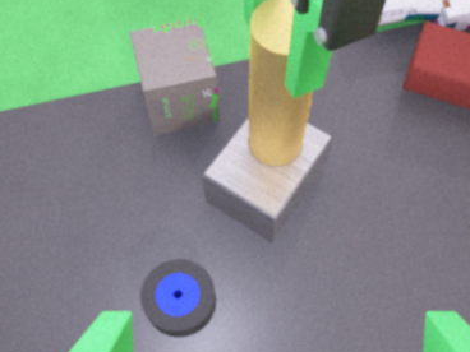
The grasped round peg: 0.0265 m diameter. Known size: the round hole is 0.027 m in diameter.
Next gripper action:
It's lined up and straight, so guide it straight in.
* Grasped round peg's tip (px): (275, 142)
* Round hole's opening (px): (275, 142)
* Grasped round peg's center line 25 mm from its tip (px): (278, 113)
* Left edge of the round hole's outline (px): (247, 139)
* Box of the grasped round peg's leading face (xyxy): [248, 118, 302, 166]
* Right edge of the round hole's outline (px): (303, 144)
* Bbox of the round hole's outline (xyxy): [247, 118, 303, 166]
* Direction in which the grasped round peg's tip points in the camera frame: [-0.02, 0.39, 0.92]
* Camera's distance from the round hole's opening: 28.0 cm
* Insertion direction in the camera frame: [-0.02, 0.39, 0.92]
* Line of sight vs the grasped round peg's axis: 31°
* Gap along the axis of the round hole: 0 mm
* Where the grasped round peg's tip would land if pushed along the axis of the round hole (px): (275, 142)
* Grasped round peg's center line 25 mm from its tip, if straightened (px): (278, 113)
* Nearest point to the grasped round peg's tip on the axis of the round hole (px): (275, 142)
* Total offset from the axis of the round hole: 0 mm
